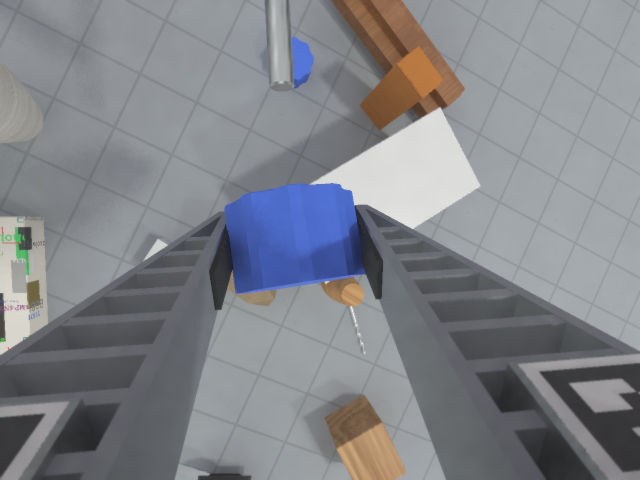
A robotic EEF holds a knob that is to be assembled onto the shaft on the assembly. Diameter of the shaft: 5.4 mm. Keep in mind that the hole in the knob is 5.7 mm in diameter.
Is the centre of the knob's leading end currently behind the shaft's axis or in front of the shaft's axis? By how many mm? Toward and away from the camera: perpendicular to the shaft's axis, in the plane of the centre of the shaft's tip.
Behind, 15.3 mm

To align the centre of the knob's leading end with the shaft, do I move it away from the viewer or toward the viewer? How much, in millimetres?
Toward, 15.3 mm

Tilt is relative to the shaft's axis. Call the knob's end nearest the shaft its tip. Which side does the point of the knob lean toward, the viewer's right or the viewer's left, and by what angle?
The viewer's left, 5°

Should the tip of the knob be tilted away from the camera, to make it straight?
No

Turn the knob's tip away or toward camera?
toward

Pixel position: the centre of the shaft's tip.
(281, 87)

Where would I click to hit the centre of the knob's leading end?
(289, 201)

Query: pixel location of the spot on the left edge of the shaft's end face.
(269, 87)

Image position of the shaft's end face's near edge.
(281, 82)

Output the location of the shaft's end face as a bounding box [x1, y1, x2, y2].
[269, 82, 294, 92]

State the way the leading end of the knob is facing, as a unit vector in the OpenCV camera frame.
[-0.16, -0.98, 0.10]

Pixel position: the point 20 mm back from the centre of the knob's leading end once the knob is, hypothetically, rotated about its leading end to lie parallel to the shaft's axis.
(293, 279)

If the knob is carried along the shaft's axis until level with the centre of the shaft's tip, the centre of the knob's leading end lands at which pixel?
(284, 110)
